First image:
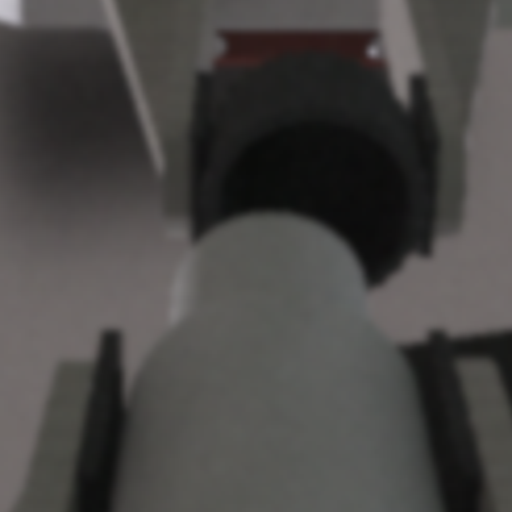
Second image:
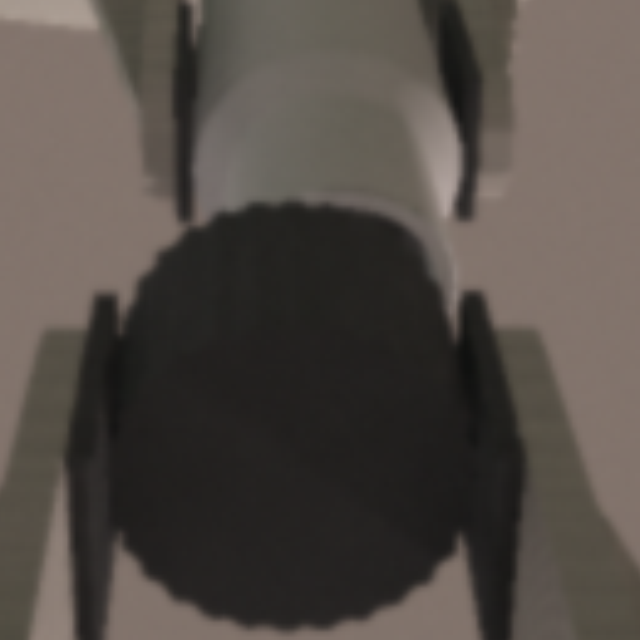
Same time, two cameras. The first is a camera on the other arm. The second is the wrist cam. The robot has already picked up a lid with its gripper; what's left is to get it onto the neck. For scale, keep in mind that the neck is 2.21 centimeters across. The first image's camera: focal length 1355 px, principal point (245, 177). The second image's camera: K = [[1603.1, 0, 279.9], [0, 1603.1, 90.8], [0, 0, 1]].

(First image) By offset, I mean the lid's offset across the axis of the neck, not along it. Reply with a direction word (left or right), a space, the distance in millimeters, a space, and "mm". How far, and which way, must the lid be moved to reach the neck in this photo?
left 6.0 mm
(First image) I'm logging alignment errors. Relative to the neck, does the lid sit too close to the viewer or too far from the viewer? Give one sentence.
It sits too close to the viewer.
